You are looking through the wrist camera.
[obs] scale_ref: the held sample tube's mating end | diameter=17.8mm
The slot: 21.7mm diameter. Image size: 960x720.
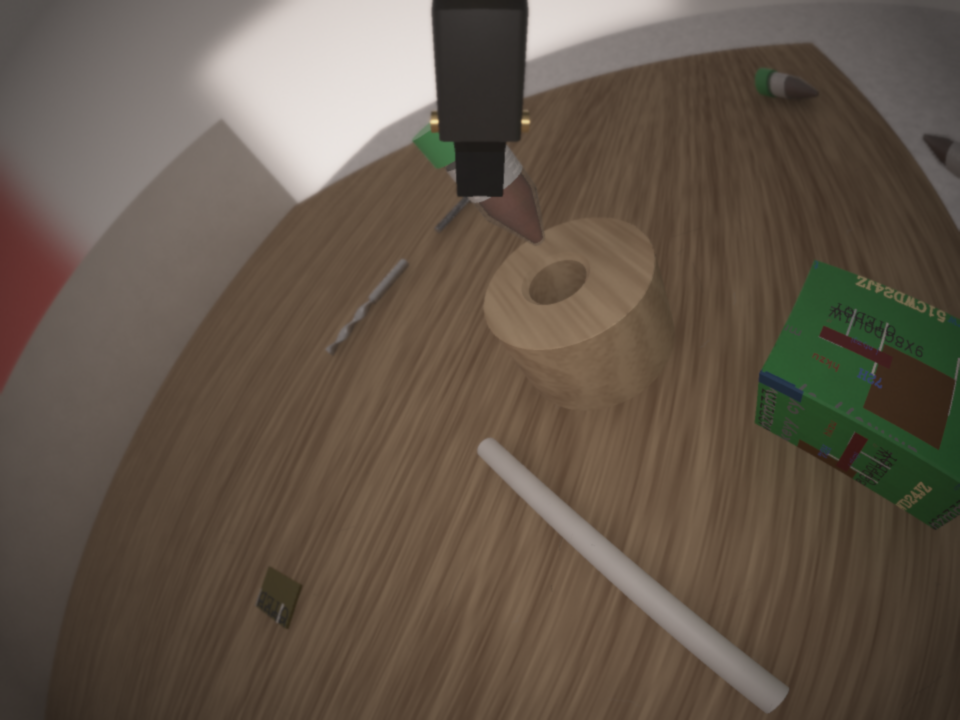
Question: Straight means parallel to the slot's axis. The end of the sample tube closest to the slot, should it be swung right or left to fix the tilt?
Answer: It should be swung left.
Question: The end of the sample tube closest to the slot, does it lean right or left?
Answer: It leans right.
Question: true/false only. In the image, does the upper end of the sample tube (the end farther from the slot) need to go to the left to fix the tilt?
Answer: false
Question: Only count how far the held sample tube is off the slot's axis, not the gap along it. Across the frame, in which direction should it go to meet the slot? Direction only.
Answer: left
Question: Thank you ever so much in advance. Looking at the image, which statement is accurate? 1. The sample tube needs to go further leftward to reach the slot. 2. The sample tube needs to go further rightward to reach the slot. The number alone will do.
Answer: 1
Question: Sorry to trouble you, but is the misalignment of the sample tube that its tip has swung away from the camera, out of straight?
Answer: No
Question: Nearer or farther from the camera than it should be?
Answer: nearer
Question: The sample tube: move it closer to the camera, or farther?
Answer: Farther
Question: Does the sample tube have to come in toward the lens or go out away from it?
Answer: out
